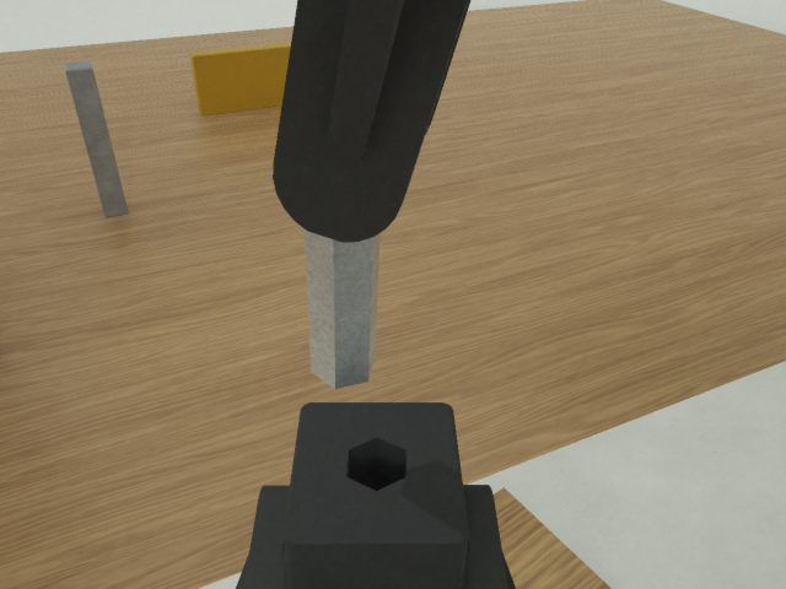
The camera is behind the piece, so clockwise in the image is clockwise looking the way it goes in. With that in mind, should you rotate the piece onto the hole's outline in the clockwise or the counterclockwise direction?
Rotate it in the counterclockwise direction.

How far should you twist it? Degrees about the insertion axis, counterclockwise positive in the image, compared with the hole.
+11

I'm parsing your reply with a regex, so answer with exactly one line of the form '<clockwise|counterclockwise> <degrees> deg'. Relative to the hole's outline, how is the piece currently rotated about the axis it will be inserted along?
clockwise 11 deg

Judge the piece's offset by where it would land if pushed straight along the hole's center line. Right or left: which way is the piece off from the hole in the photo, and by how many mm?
Left, 3.9 mm

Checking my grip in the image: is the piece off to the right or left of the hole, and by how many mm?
Left, 3.9 mm

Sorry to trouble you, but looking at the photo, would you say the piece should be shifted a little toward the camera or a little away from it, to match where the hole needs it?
toward

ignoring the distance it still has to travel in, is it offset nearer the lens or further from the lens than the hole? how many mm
further from the lens, 4.5 mm

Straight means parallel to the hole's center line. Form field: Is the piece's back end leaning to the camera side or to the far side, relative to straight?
The back end leans 4° to the camera side.
